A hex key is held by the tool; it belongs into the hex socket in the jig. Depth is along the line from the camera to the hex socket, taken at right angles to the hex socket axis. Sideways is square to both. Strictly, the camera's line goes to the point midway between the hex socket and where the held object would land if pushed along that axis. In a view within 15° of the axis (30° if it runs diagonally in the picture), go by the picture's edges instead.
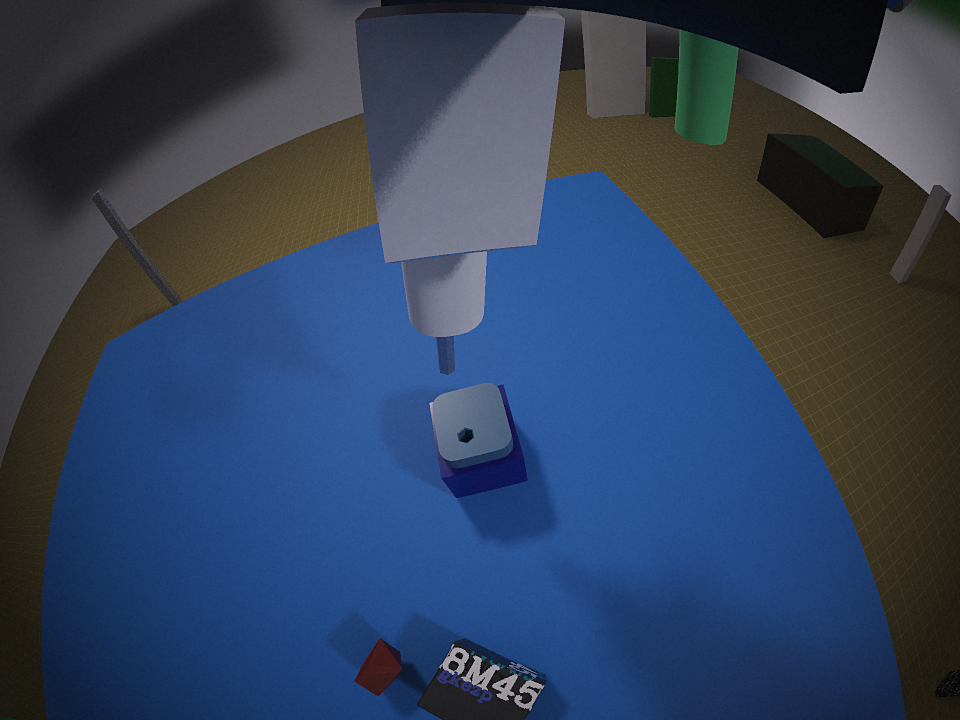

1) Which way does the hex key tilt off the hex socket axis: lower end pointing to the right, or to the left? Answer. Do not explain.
Left
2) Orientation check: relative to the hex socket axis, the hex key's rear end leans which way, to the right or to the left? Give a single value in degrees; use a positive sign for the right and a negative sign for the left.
+11
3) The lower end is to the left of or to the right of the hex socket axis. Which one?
Right
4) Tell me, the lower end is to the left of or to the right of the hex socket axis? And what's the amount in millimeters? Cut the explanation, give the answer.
Right, 2.6 mm
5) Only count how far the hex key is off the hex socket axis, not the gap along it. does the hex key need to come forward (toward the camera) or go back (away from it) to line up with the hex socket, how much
forward, 4.9 mm
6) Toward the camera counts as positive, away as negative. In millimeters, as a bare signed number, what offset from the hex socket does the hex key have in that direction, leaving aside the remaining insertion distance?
-4.9
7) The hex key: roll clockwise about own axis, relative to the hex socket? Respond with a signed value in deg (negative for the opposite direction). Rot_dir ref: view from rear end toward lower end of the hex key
-2
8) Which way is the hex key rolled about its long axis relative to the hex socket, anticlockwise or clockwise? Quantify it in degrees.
Anticlockwise, 2 degrees
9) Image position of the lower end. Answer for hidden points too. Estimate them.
[446, 368]
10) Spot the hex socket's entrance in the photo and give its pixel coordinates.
[465, 435]
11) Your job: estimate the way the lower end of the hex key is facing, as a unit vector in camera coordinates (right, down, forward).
[-0.03, 0.62, 0.79]
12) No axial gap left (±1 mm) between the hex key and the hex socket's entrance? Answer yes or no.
No
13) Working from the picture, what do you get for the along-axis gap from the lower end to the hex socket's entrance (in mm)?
31.5 mm
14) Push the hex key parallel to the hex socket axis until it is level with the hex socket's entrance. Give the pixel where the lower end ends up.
[467, 420]
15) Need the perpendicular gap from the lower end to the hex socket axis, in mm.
5.5 mm
